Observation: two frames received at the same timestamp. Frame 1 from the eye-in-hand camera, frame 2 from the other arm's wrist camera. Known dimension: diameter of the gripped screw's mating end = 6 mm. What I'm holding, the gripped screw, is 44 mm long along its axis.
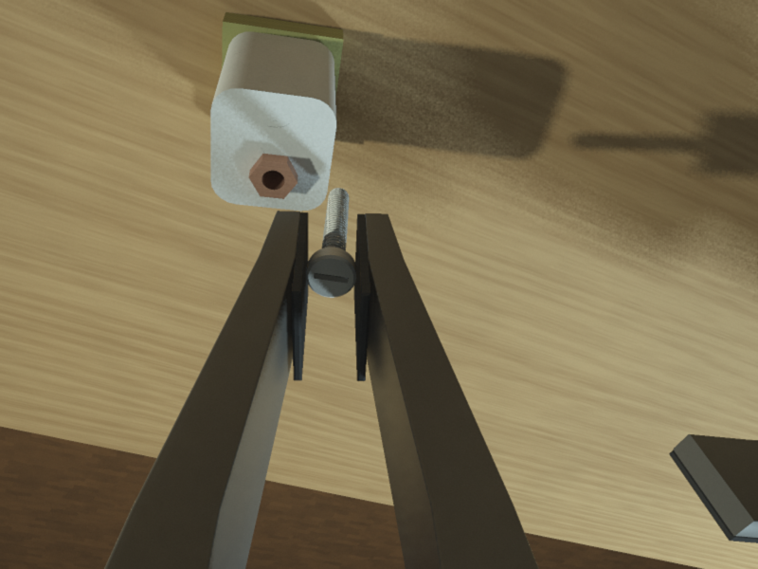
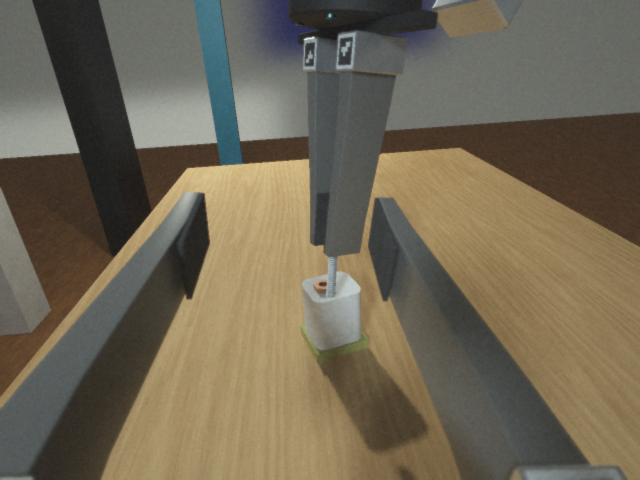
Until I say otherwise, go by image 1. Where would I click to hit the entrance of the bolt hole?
(273, 180)

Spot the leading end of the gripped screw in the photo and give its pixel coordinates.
(338, 196)

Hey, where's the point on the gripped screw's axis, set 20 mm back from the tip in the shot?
(335, 229)

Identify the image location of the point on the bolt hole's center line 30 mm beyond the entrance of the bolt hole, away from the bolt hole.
(266, 246)

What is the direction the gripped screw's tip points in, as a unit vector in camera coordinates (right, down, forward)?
[-0.01, -0.54, 0.84]

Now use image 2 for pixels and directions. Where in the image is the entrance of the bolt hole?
(323, 284)

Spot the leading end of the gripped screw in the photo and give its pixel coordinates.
(330, 296)

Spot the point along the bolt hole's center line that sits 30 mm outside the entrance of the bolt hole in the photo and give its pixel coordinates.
(320, 245)

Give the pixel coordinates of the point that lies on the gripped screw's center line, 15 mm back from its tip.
(331, 275)

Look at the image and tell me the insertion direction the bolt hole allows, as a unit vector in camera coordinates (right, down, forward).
[0.06, 0.90, 0.43]

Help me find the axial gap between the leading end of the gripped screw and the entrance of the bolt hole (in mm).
2 mm

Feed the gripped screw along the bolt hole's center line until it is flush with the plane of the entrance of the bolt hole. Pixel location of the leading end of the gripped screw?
(330, 298)

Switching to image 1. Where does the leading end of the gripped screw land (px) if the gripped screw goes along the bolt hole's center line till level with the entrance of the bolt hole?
(338, 193)

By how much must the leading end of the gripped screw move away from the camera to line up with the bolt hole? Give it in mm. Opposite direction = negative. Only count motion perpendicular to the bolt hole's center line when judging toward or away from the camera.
-3

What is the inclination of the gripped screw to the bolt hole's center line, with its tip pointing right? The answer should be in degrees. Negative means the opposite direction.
4

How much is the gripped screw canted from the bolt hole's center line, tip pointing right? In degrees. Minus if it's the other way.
4

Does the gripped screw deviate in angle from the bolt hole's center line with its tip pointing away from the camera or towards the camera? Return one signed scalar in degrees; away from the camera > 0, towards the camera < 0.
9

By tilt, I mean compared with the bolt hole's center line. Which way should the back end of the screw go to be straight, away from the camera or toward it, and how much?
Away from the camera, 9 degrees.

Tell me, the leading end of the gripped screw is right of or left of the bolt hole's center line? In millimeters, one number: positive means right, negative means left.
18

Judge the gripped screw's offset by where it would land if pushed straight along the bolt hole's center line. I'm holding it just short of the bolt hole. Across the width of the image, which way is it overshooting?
To the right.

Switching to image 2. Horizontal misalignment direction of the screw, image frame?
right

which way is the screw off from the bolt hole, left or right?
right
